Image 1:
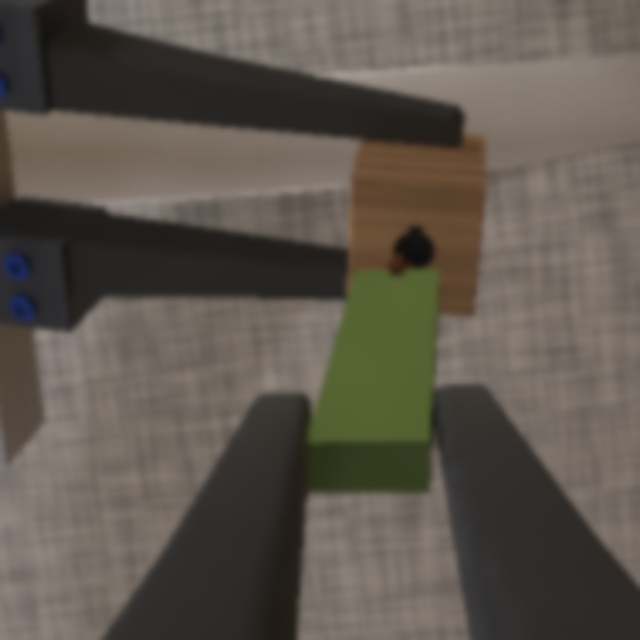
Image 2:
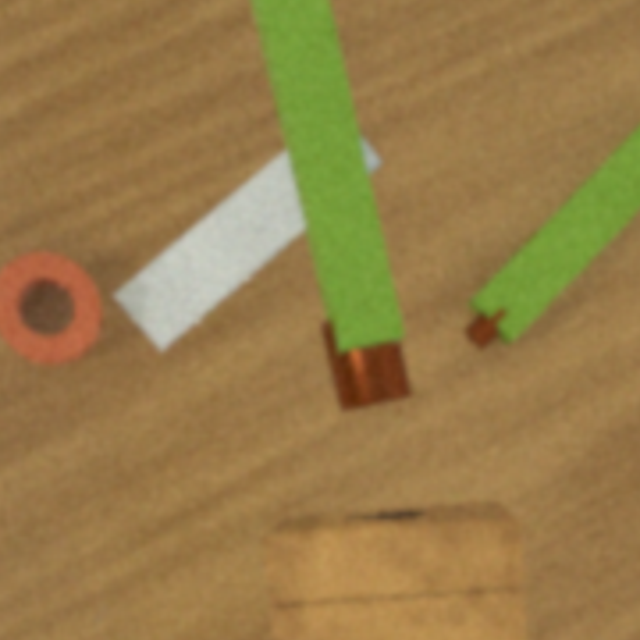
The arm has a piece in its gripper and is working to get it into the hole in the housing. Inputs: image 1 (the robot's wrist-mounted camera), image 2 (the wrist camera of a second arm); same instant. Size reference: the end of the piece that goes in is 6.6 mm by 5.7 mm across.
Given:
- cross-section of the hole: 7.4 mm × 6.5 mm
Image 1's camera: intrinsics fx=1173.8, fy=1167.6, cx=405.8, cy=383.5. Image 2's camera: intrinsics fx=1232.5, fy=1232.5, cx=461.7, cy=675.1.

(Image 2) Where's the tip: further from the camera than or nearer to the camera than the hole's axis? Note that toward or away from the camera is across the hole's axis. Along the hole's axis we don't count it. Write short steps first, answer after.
Image 2: tip at (382, 403), hole at (391, 516)
Image 1: tip at (399, 278), hole at (414, 250)
Let g be the gap along the axis, d the offset away from image 2's camera, and s the offset to the right in image 2
s ≈ -0.1 mm
In image 2 it looks 10.0 mm out along the axis: 1.0 g + 0.08 d = 10.0
In image 1 it looks -1.7 mm across the axis (right is positive): 1.0 d + 0.06 s = -1.7
Solving: g = 10.1 mm, d = -1.7 mm
Answer: Nearer
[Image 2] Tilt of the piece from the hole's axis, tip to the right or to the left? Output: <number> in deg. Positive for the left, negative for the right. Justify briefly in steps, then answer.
Tip at (382, 403)
30 mm back along its center line: (299, 49)
If it were straight, that would be at (355, 40)
The difference has a component of 56.2 px to the left
At about 11.85 px/mm, that's 56.2 / 11.85 = 4.7 mm
Its rear end leans asin(4.7 / 30) = 9° that way, so its tip points to the right
Answer: -9
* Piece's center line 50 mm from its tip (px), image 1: (376, 415)
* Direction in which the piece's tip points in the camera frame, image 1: [0.04, -0.37, 0.93]
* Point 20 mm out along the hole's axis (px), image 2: (375, 291)
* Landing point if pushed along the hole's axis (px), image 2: (390, 517)
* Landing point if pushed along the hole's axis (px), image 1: (403, 248)
